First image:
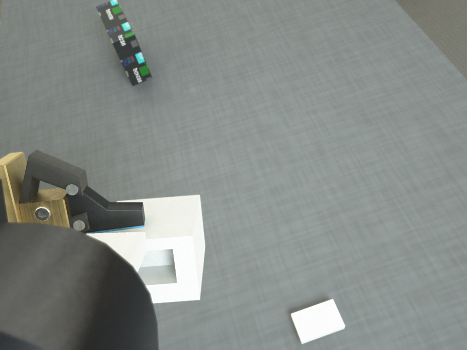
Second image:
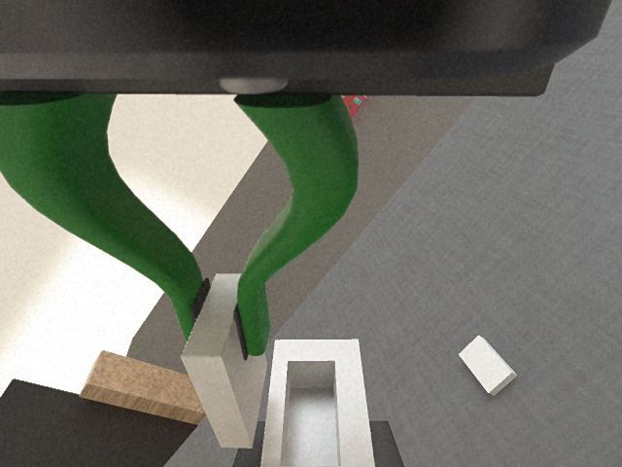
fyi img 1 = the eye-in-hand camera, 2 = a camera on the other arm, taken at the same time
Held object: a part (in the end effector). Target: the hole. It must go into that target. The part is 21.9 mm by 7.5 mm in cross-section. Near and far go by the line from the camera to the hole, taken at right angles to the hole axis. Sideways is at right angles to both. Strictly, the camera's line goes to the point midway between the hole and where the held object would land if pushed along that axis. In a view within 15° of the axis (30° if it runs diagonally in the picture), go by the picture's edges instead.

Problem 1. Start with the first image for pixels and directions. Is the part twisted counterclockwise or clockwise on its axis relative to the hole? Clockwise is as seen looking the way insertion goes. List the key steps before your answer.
Across its tip, its midline runs from (85, 243) to (146, 241)
Matched to the hole, that would run from (86, 244) to (146, 239)
So it's rolled about 3° clockwise
Final answer: Clockwise
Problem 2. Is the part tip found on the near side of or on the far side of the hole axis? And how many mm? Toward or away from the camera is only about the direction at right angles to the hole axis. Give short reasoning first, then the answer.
The first image: tip at (116, 242), hole at (137, 269)
The second image: tip at (246, 402), hole at (310, 406)
Let g be the gap along the axis, d the offset away from the first image's camera, and s the offset to the right in the first image
s ≈ -11.8 mm
In the first image it looks -6.3 mm out along the axis: 0.52 g + 0.85 d + 0.06 s = -6.3
In the second image it looks 1.7 mm out along the axis: 0.47 g - 0.49 d + 0.74 s = 1.7
Solving: g = 9.4 mm, d = -12.3 mm
Final answer: Near side, 12.3 mm
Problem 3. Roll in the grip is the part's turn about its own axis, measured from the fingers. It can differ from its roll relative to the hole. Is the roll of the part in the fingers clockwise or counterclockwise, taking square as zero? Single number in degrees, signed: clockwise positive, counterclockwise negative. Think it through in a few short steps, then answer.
Across its tip, its midline runs from (85, 243) to (146, 241)
Square in the fingers, that would run from (85, 242) to (146, 242)
So it's rolled about 2° counterclockwise
Final answer: -2
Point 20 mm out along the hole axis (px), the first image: (126, 297)
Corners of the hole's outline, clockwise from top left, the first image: (97, 254), (172, 248), (177, 283), (103, 288)
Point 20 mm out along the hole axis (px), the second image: (309, 365)
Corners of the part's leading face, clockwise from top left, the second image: (242, 364), (267, 365), (252, 448), (221, 447)
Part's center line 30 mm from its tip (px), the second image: (223, 326)
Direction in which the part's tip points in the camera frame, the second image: [0.05, 0.82, 0.57]
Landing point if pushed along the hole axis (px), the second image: (250, 420)
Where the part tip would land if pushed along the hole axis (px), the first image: (122, 231)
